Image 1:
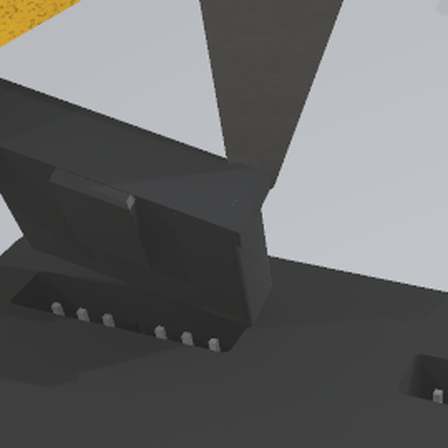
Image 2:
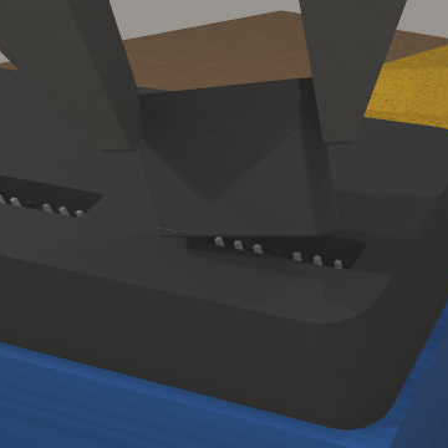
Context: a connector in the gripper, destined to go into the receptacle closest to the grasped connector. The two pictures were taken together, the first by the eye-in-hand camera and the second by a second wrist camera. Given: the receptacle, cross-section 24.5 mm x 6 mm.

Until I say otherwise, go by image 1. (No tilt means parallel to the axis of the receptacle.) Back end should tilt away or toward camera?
away
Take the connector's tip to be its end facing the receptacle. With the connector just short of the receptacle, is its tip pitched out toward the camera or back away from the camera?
Back away from the camera
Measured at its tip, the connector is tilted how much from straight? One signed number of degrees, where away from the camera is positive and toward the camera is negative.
+24°
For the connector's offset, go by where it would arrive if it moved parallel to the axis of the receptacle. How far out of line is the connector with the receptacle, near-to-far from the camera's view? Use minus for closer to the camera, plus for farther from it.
+2 mm
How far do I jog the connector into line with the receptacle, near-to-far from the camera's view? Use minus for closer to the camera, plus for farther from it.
-2 mm
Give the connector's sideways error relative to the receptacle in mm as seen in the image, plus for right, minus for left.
+3 mm
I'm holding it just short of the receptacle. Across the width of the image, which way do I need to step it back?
To the left.
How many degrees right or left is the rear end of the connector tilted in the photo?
5° left.
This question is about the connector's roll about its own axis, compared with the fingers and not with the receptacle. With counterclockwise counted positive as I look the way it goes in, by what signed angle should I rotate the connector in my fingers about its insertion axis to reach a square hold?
23°
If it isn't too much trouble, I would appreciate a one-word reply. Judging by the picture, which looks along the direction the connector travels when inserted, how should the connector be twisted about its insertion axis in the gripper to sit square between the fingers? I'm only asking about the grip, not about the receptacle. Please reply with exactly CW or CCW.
CCW
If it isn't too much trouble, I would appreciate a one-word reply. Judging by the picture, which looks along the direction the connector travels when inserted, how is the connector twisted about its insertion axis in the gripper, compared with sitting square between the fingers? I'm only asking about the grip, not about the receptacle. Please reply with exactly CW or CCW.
CW
